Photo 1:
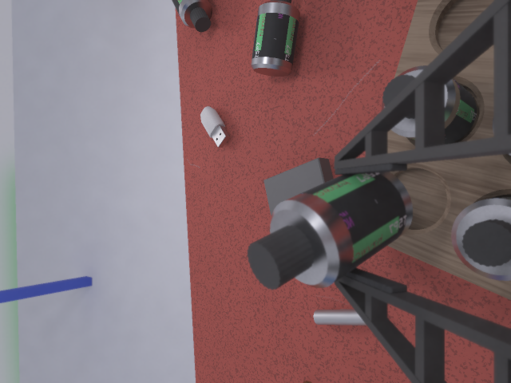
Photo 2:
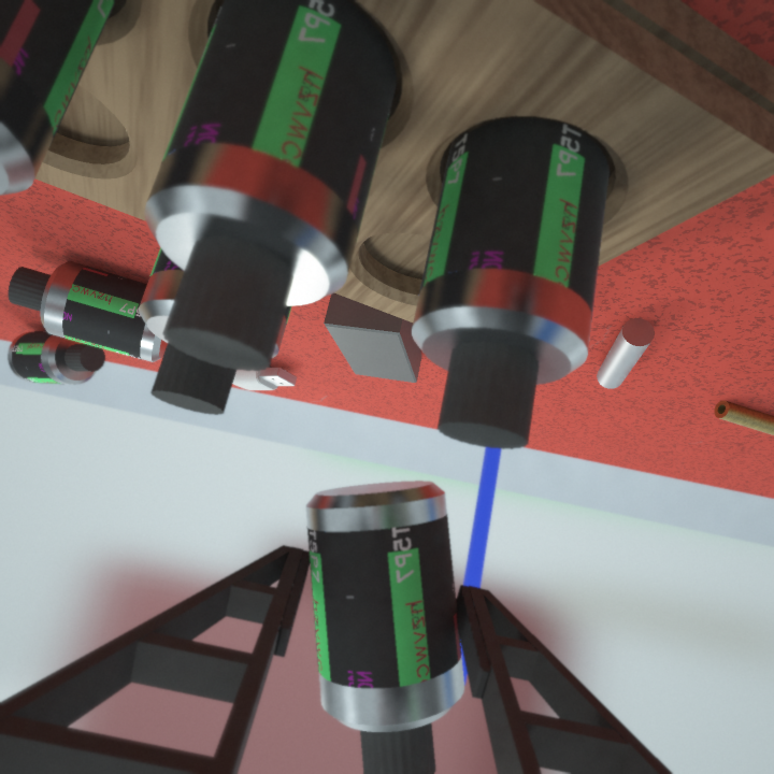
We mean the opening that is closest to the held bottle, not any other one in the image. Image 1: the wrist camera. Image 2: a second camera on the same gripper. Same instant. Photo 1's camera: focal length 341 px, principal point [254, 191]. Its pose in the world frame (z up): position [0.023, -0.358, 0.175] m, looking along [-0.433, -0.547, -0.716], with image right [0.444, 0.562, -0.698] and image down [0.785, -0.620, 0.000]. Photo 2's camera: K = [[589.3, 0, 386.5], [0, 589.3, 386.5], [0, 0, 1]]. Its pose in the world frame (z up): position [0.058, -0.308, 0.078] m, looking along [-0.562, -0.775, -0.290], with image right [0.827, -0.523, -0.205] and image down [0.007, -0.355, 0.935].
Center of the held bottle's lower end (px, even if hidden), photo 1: [378, 201]
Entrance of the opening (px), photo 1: [411, 198]
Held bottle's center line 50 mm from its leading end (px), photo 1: [264, 265]
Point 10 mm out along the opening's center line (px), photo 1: [402, 199]
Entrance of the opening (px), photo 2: [418, 274]
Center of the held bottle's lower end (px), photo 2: [374, 487]
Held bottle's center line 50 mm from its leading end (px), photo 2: [399, 767]
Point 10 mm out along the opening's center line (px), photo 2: [409, 315]
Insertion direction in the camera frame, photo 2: [0.21, -0.93, 0.29]
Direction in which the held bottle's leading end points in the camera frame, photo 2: [-0.09, -0.99, 0.09]
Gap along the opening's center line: 0.0489 m
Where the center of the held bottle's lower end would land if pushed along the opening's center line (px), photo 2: [423, 259]
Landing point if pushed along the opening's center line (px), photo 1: [427, 199]
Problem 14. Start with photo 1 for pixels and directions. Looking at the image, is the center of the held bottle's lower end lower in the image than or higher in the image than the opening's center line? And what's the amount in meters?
Lower, 0.0004 m
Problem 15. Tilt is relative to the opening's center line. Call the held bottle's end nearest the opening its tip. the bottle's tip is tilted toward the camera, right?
yes
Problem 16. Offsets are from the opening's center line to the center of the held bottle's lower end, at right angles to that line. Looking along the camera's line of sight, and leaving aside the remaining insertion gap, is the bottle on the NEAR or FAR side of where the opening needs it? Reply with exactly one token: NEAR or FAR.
NEAR
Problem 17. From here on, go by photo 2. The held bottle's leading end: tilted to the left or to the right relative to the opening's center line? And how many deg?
Left, 17°
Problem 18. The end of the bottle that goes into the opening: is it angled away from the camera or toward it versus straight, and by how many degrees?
Toward the camera, 12°
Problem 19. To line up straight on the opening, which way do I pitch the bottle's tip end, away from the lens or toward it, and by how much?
Away from the lens, 12°
